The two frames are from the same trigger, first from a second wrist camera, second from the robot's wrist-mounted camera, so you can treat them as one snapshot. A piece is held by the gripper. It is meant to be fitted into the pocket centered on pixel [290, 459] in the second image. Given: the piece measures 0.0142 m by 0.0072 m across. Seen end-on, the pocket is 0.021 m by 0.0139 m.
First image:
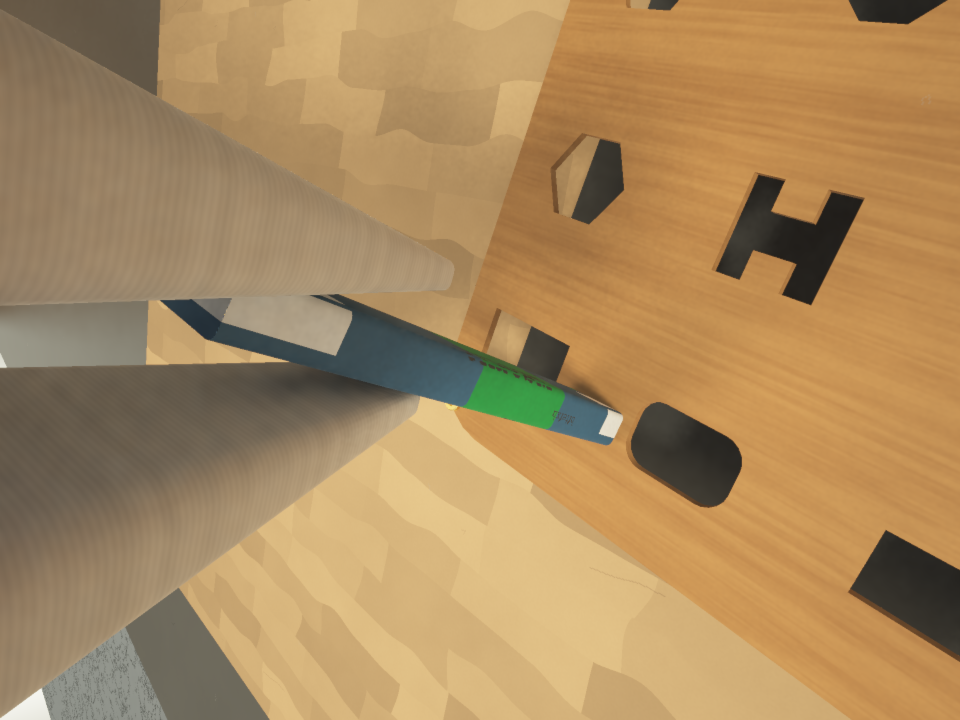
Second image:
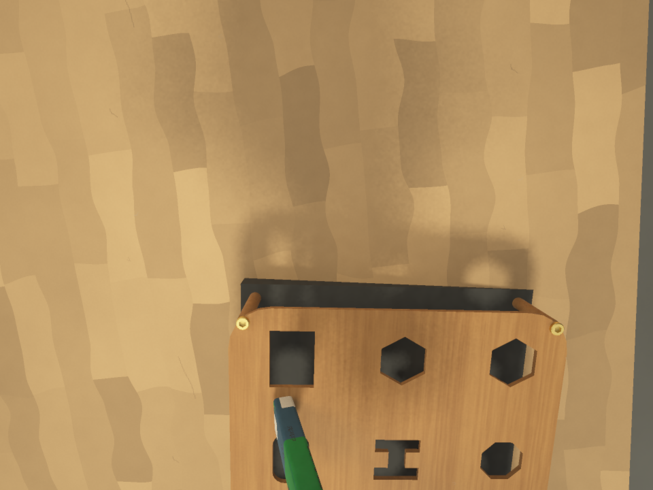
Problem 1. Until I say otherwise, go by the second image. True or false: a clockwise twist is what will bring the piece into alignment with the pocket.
True
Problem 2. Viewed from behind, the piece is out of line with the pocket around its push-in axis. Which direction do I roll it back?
Clockwise
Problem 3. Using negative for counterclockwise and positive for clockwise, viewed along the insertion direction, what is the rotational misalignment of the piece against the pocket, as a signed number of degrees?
-3.2°
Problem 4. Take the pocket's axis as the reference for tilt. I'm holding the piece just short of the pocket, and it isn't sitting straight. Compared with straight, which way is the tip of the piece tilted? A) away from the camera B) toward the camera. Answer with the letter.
A
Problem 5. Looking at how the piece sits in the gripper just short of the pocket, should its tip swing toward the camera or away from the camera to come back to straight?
Its tip should swing 2.0° toward the camera.
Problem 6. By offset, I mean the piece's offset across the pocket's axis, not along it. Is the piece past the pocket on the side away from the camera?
No
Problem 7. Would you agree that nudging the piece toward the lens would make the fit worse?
Yes
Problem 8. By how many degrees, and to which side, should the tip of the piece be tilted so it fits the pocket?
13.5° to the right
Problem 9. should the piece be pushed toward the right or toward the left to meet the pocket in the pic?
toward the right
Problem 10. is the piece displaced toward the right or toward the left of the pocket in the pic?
toward the left
